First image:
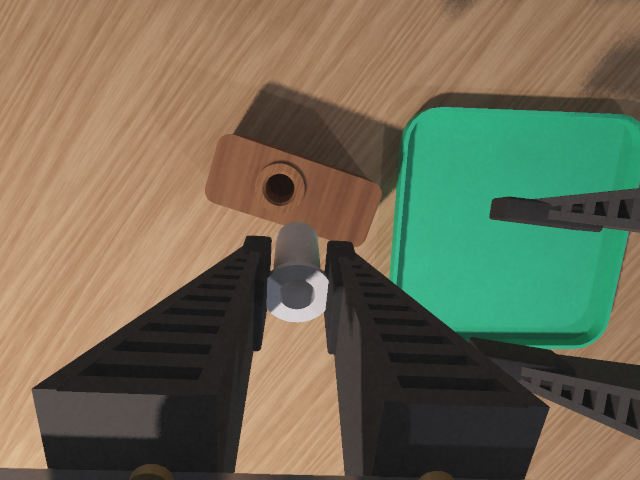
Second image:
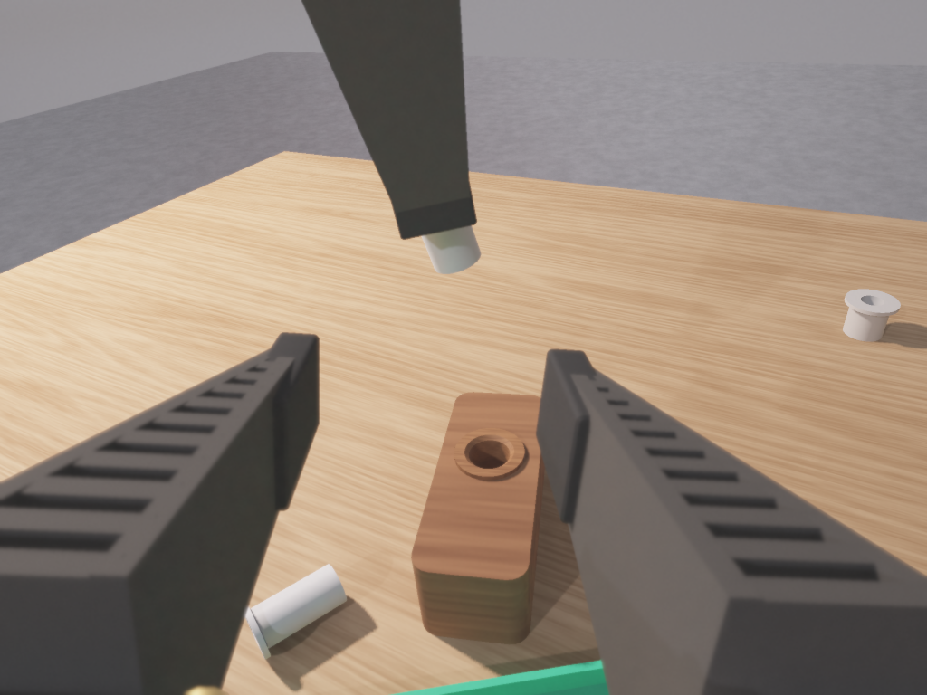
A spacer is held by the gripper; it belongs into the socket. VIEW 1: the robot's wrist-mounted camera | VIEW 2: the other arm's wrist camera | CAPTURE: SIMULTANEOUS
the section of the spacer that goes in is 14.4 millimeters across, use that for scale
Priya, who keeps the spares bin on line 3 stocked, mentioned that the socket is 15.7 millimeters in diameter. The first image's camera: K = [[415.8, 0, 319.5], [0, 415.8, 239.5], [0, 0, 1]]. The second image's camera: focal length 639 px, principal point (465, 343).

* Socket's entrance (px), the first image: (279, 188)
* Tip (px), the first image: (297, 240)
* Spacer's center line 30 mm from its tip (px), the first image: (297, 291)
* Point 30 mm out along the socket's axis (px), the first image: (277, 196)
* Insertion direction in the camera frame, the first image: [-0.05, -0.24, 0.97]
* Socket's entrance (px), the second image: (489, 451)
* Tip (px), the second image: (457, 260)
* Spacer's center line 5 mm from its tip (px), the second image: (452, 245)
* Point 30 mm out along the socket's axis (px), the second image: (485, 388)
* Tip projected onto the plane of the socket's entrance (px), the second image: (474, 471)
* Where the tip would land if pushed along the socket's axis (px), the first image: (297, 201)
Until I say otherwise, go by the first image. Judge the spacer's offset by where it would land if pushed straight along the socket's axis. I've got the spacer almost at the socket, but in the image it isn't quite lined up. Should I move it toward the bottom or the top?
top
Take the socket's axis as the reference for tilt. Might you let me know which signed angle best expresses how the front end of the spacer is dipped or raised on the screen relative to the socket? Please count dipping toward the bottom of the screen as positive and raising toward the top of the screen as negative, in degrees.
-14.2°
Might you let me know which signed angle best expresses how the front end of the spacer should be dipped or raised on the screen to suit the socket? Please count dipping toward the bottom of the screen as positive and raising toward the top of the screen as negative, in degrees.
+14.2°
